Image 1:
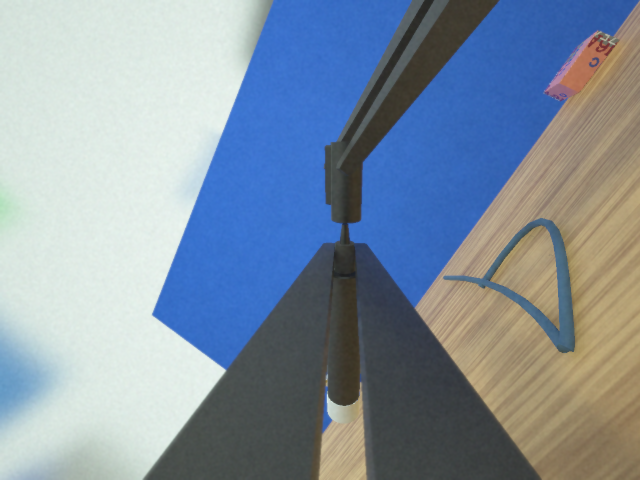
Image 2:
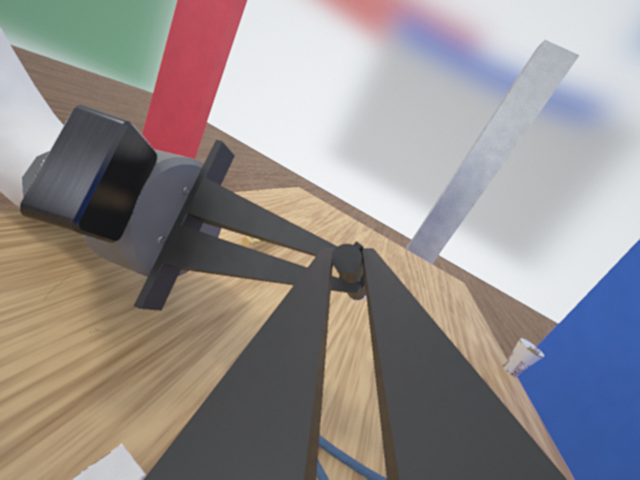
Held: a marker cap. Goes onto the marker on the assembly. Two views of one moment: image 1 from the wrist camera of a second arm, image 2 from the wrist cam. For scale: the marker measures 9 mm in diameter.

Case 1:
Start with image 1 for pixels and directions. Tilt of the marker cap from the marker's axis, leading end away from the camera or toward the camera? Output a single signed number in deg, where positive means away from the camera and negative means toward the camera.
0
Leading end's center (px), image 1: (346, 220)
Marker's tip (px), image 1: (345, 224)
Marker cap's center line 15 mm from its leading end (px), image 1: (346, 182)
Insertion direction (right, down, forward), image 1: [0.01, 0.95, 0.32]
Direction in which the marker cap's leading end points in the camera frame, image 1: [0.01, 0.95, 0.32]
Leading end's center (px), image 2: (350, 271)
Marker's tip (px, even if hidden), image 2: (351, 270)
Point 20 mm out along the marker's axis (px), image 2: (348, 262)
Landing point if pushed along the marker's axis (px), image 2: (351, 271)
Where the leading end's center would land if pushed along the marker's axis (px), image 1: (346, 224)

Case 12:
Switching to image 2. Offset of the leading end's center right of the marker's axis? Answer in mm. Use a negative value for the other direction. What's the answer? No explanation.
0.0

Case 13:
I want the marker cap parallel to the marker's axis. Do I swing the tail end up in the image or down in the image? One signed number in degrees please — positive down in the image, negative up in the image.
0
